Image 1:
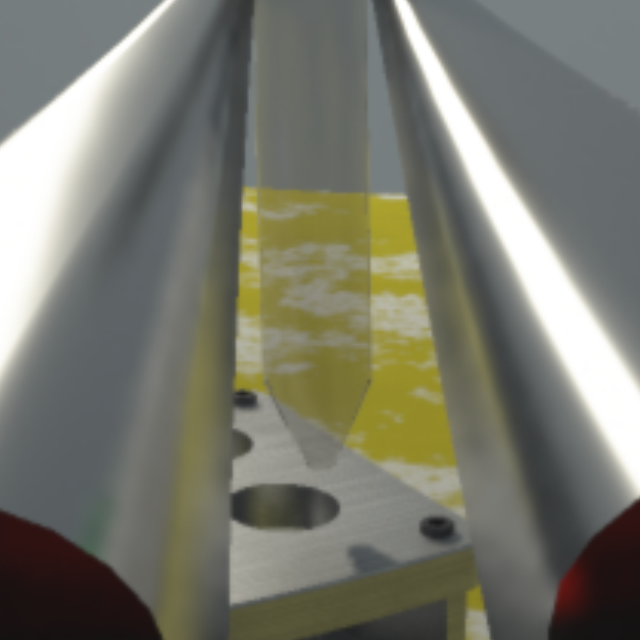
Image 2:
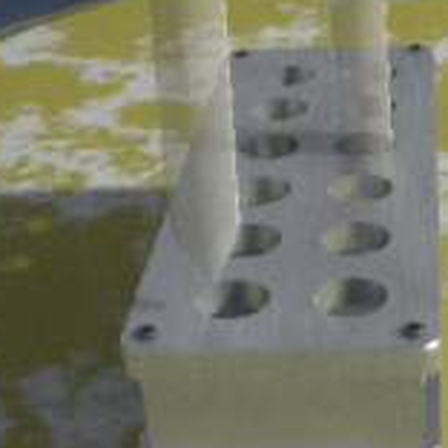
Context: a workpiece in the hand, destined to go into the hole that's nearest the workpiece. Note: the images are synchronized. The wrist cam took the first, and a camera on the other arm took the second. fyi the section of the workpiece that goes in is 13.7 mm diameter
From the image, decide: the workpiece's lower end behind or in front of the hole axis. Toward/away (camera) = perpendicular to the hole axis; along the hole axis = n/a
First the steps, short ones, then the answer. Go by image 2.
Image 2: tip at (209, 279), hole at (233, 298)
Image 1: tip at (320, 465), hole at (281, 506)
Let g be the gap along the axis, d the offset away from image 2's camera, and s the offset to the right in image 2
s ≈ -4.4 mm
In image 2 it looks 4.4 mm out along the axis: 0.85 g + 0.53 d + 0.01 s = 4.4
In image 1 it looks 5.5 mm out along the axis: 0.9 g - 0.28 d + 0.33 s = 5.5
Solving: g = 6.9 mm, d = -2.7 mm
Answer: In front

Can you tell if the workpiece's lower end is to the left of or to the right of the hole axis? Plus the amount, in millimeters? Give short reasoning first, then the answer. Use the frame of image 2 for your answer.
Tip at (209, 279), hole at (233, 298)
Gap along the axis ≈ 6.9 mm
Pushed straight in, it lands at (213, 308)
Its miss has a component of 21.3 px to the left
Scale that way ≈ 4.88 px/mm
Offset = 21.3 / 4.88 = 4.4 mm
Answer: Left, 4.4 mm

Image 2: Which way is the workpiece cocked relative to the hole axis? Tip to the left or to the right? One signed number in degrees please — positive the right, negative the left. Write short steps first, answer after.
Tip at (209, 279)
50 mm back along its center line: (189, 43)
If it were straight, that would be at (180, 45)
The difference has a component of 9.6 px to the right
At about 5.49 px/mm, that's 9.6 / 5.49 = 1.7 mm
Its back end leans asin(1.7 / 50) = 2° that way, so its tip points to the left
Answer: -2
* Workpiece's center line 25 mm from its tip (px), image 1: (315, 283)
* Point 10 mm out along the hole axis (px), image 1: (281, 438)
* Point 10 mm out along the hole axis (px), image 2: (228, 256)
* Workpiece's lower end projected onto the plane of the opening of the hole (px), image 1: (320, 512)
